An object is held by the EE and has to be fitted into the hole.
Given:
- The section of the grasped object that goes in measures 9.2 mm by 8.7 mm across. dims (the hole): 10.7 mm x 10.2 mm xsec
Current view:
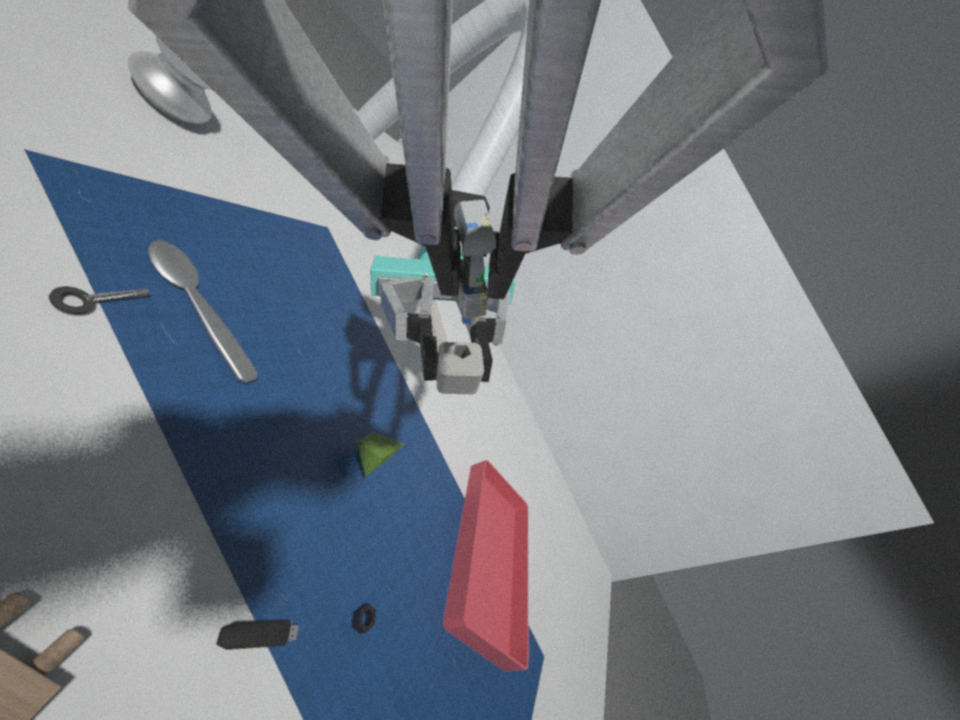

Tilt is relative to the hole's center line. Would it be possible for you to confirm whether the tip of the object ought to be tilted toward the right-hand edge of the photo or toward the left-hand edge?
It ought to be tilted toward the left-hand edge.
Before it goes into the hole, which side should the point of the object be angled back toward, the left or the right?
It should be angled back toward the left.
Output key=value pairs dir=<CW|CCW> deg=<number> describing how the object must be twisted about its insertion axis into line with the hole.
dir=CW deg=8
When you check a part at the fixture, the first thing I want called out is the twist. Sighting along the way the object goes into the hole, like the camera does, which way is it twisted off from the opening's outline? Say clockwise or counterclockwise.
counterclockwise
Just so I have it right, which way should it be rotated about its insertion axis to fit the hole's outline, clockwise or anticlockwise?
Clockwise
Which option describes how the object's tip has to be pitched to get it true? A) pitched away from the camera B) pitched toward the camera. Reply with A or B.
B
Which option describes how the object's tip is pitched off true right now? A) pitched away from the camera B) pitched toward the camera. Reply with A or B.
A
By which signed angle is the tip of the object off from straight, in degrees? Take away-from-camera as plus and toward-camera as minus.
+11°
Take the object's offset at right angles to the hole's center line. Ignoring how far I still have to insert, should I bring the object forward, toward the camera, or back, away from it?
I should bring it forward.
